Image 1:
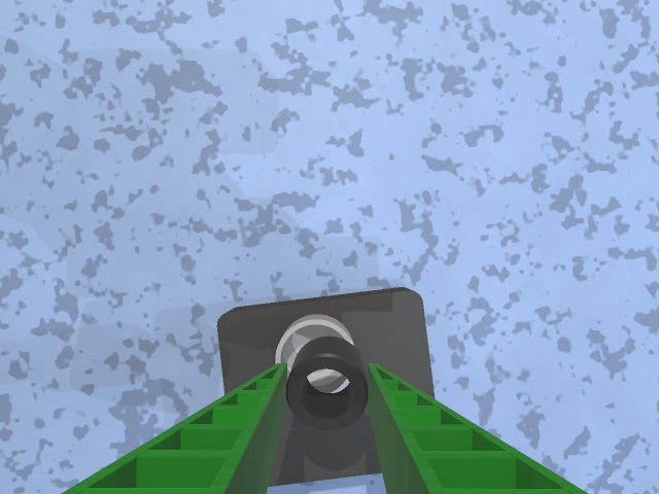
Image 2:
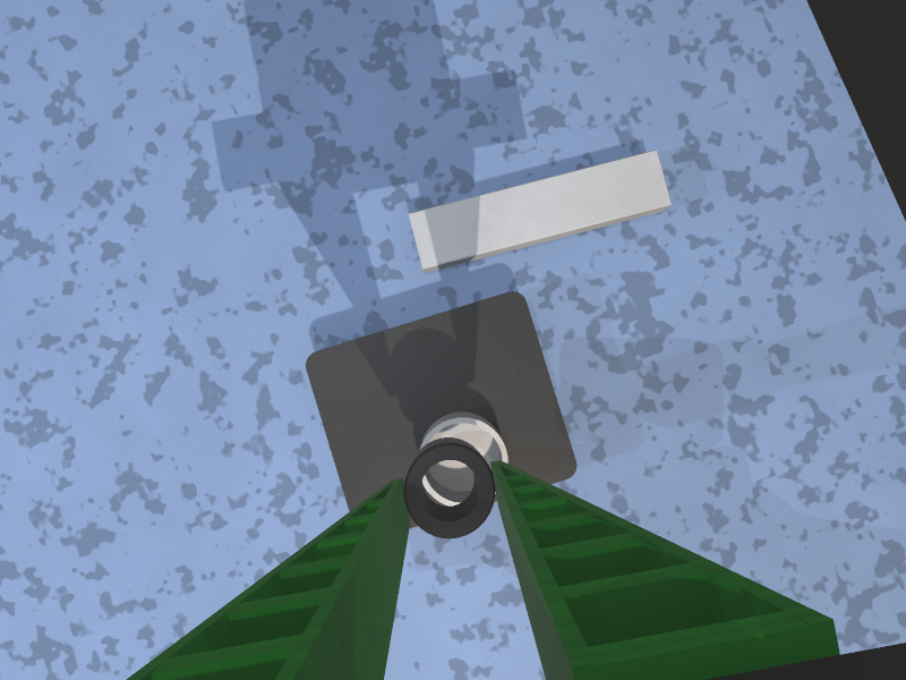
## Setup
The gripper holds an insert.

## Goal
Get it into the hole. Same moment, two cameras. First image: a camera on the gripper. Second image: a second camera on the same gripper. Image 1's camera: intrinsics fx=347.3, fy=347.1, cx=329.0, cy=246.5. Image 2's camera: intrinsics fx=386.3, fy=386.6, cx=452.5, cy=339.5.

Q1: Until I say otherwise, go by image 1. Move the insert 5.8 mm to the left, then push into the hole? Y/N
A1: No. Tilt the insert's tail end 3° to the right and 7° nearer to the camera, pivoting on its leading end. Then make that move, and push it straight in.
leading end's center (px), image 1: (329, 371)
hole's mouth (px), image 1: (315, 360)
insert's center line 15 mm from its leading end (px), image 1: (326, 390)
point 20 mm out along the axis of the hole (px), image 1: (314, 376)
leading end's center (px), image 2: (448, 479)
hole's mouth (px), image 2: (462, 462)
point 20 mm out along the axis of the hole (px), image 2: (464, 480)
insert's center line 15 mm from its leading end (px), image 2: (449, 488)
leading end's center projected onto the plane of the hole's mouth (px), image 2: (448, 466)
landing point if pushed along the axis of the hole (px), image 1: (329, 359)
